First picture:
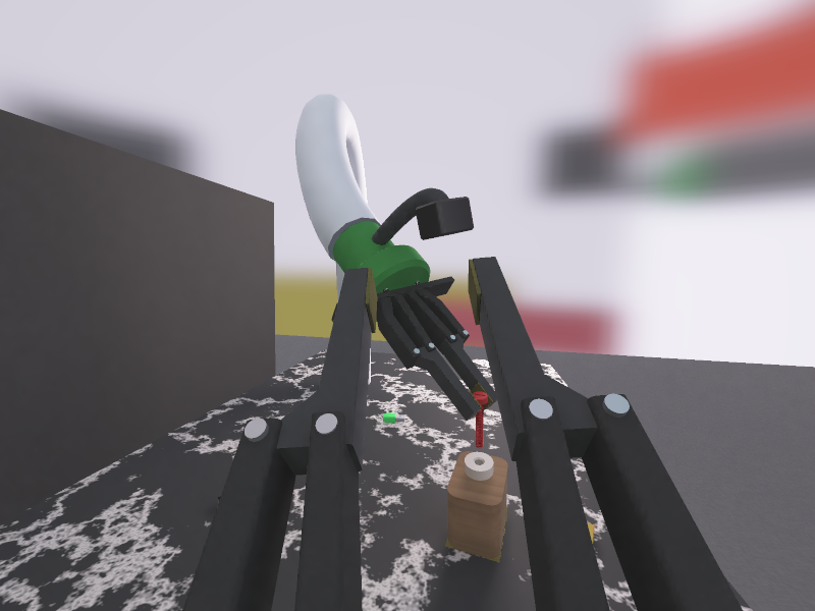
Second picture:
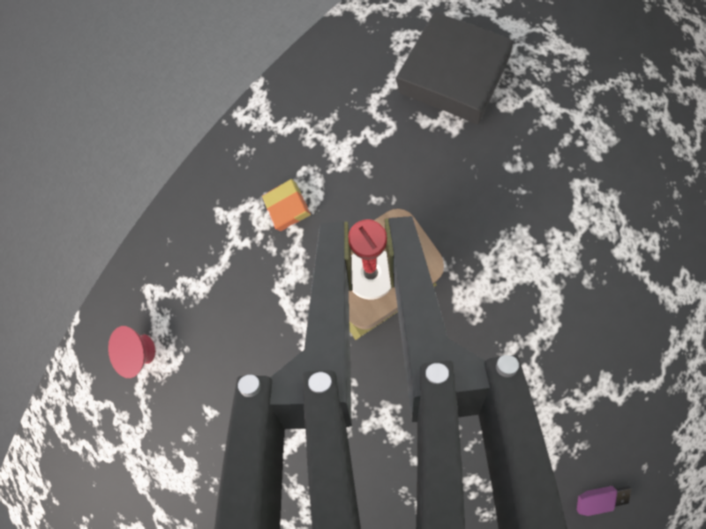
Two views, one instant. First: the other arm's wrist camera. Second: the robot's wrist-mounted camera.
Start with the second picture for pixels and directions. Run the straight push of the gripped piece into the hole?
Yes. It's lined up and straight, so push it straight in.
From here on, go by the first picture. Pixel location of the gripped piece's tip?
(479, 446)
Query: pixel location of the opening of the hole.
(478, 461)
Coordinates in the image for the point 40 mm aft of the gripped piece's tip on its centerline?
(479, 399)
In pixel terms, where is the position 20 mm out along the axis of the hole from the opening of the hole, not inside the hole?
(479, 438)
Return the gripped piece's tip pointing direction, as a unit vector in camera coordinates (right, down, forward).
[0.04, 0.96, 0.28]
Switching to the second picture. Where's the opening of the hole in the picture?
(370, 272)
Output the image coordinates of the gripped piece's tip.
(369, 265)
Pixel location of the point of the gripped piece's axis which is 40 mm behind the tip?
(367, 240)
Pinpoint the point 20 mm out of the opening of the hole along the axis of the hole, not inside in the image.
(370, 262)
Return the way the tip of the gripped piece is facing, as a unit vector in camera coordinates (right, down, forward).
[0.06, 0.19, 0.98]
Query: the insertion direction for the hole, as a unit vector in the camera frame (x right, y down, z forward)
[0.06, 0.19, 0.98]
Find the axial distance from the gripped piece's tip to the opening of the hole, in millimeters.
13.6 mm
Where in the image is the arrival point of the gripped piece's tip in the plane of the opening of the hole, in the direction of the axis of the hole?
(370, 271)
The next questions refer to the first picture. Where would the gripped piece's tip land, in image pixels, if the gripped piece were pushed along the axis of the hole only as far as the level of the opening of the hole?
(479, 461)
